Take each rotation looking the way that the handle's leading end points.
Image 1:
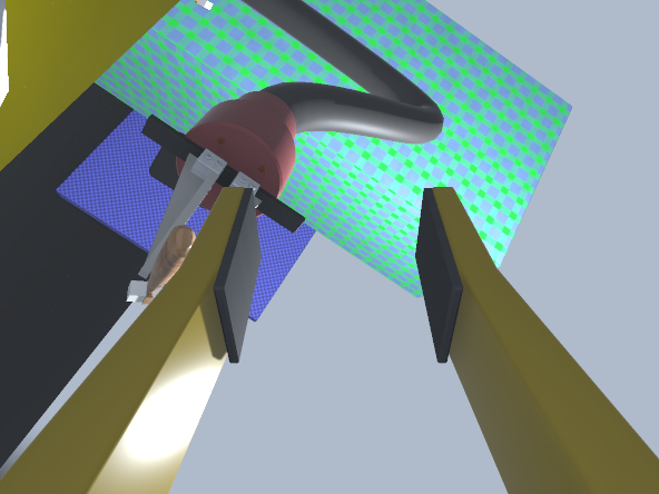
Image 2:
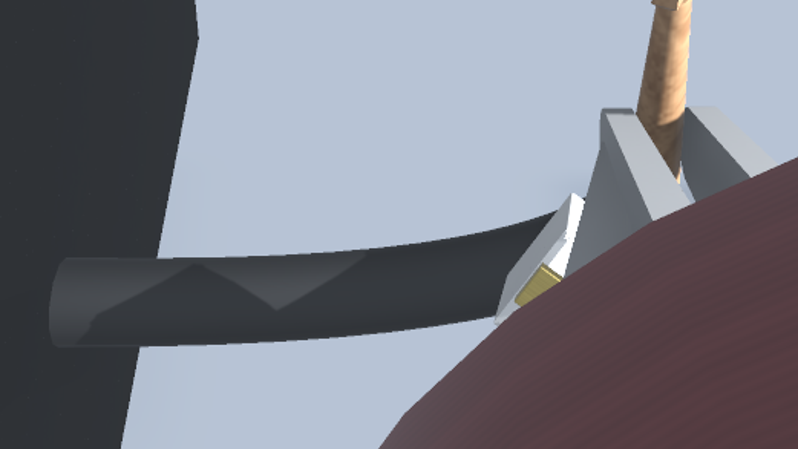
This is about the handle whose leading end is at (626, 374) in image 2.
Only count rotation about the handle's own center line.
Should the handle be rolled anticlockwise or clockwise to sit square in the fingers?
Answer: Anticlockwise
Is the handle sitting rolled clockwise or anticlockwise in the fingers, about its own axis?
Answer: Clockwise
